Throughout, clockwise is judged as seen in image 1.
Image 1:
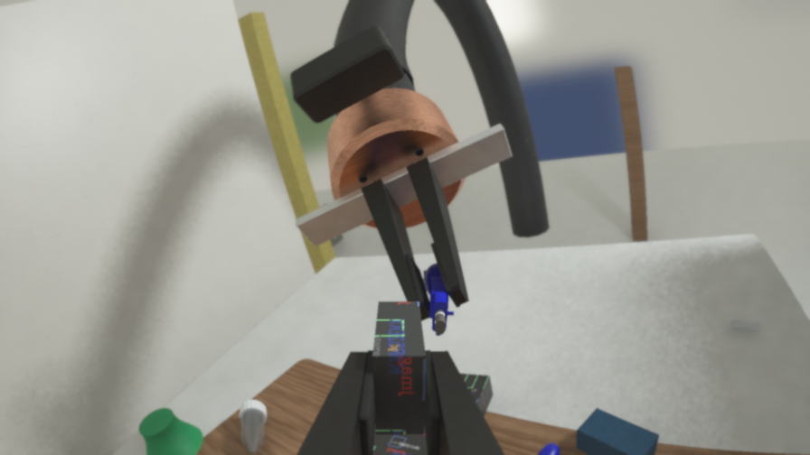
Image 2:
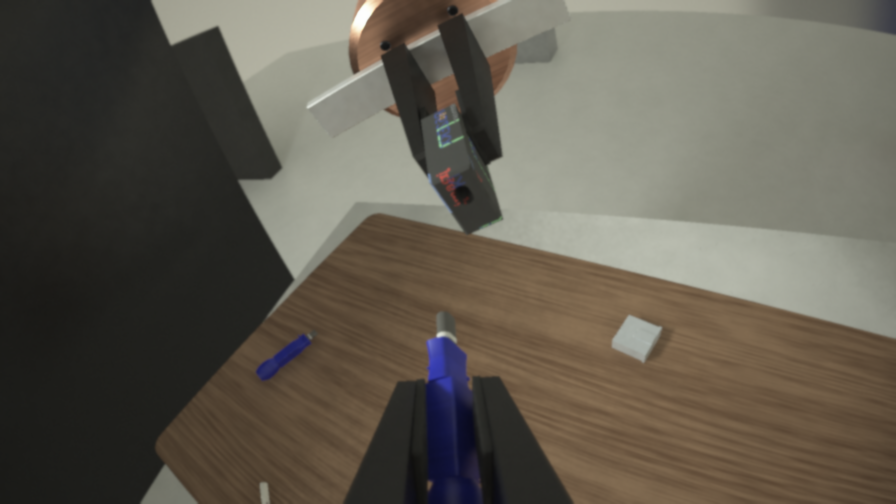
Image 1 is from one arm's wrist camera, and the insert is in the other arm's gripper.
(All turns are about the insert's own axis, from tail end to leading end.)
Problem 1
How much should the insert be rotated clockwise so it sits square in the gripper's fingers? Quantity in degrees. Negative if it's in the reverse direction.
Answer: -27
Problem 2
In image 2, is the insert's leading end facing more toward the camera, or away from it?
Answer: Away
